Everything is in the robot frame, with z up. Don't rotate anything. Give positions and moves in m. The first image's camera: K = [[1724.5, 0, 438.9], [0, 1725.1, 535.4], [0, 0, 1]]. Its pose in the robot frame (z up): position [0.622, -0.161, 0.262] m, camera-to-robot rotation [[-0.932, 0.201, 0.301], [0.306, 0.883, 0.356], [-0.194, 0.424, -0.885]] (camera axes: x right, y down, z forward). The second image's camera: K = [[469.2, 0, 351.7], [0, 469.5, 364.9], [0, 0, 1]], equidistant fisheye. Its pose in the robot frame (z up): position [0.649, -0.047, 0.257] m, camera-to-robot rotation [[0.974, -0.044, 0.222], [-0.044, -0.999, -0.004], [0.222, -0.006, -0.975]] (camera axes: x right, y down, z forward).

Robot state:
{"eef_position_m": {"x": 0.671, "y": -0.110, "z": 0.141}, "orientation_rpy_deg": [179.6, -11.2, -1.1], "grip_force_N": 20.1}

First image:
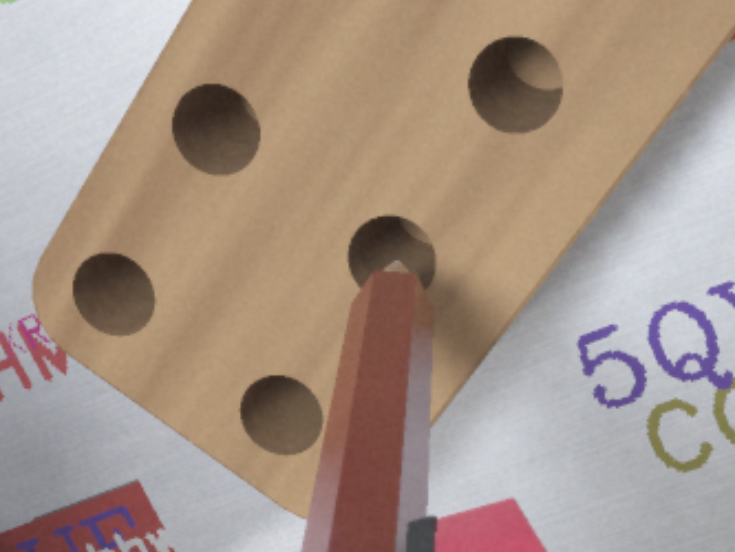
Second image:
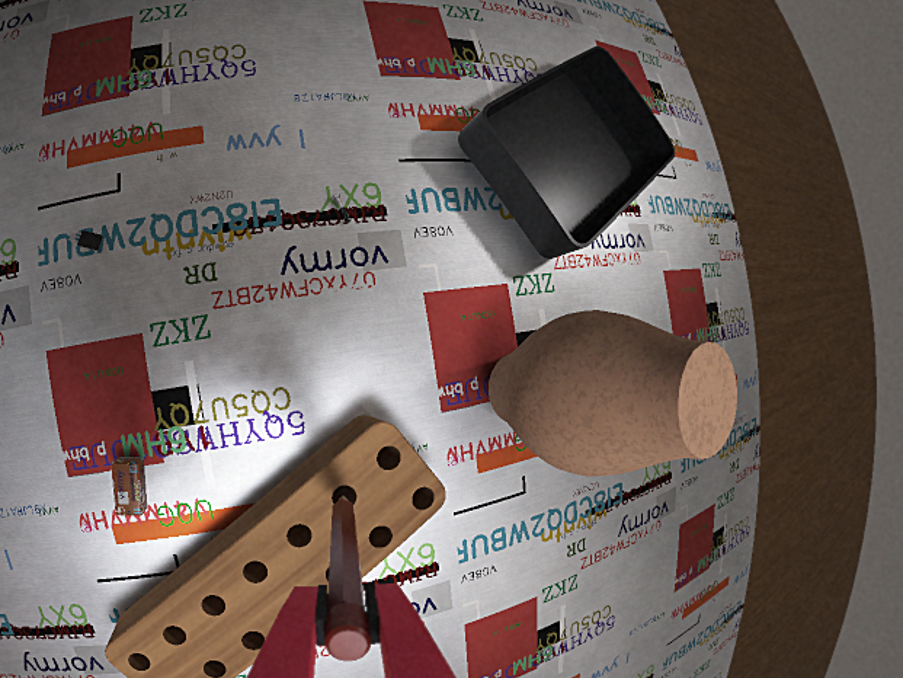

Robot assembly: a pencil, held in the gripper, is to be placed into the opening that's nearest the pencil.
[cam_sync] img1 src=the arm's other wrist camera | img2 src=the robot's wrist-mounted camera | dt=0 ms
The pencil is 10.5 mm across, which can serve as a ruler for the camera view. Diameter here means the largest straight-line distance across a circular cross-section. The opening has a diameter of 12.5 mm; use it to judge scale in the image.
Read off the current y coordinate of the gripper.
-0.110 m

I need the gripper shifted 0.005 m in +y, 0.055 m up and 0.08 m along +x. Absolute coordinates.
{"x": 0.751, "y": -0.105, "z": 0.196}

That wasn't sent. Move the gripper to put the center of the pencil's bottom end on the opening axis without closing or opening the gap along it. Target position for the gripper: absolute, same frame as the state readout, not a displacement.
{"x": 0.672, "y": -0.111, "z": 0.141}

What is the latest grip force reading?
20.1 N
